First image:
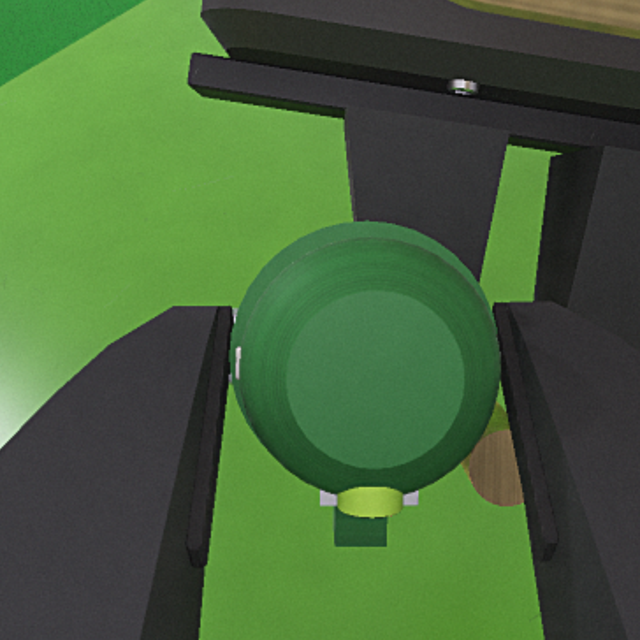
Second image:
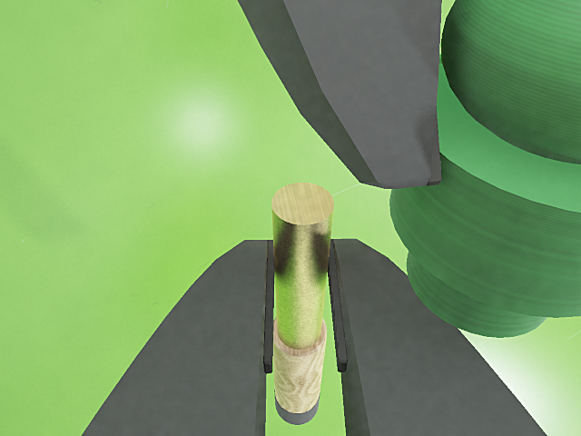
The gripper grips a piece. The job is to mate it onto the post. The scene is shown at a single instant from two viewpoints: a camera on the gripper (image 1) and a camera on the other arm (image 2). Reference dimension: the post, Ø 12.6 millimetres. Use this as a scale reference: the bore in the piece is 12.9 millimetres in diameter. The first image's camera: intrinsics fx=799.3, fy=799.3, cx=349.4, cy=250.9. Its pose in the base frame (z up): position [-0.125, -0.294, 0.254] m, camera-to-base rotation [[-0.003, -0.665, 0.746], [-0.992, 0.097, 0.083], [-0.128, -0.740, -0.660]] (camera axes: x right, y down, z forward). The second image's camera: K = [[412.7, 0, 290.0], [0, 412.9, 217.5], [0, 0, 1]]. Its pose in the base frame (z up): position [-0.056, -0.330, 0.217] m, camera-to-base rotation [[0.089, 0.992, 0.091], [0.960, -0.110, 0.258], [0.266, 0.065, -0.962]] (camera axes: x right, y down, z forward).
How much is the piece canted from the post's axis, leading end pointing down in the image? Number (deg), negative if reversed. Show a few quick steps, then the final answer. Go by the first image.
Leading end at (352, 327)
30 mm back along its center line: (365, 355)
If it were straight, that would be at (359, 358)
The difference has a component of 2.7 px up in the image
At about 8.07 px/mm, that's 2.7 / 8.07 = 0.3 mm
Its tail end leans asin(0.3 / 30) = 1° that way, so its leading end points down in the image
So: 1
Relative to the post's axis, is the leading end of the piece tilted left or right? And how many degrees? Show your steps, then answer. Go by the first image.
Leading end at (352, 327)
30 mm back along its center line: (365, 355)
If it were straight, that would be at (359, 358)
The difference has a component of 5.5 px right
At about 8.1 px/mm, that's 5.5 / 8.1 = 0.7 mm
Its tail end leans asin(0.7 / 30) = 1° that way, so its leading end points left
So: 1° left
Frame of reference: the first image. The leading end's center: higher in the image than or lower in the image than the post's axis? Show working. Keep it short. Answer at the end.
Leading end at (352, 327), post at (507, 468)
Gap along the axis ≈ 0.8 mm
Pushed straight on, it lands at (352, 327)
Its miss has a component of 142.1 px up in the image
Scale that way ≈ 6.11 px/mm
Offset = 142.1 / 6.11 = 23.3 mm
So: higher
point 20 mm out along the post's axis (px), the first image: (539, 511)
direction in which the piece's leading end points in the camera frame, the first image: [-0.05, -0.02, 1.00]
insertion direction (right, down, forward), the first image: [-0.02, -0.03, 1.00]
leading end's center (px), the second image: (476, 275)
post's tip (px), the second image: (302, 202)
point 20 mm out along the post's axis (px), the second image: (305, 114)
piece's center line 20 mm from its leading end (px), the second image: (521, 185)
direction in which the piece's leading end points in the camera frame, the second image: [0.02, 0.70, 0.72]
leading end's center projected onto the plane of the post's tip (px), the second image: (474, 278)
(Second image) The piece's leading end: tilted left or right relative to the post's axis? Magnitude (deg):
1° right
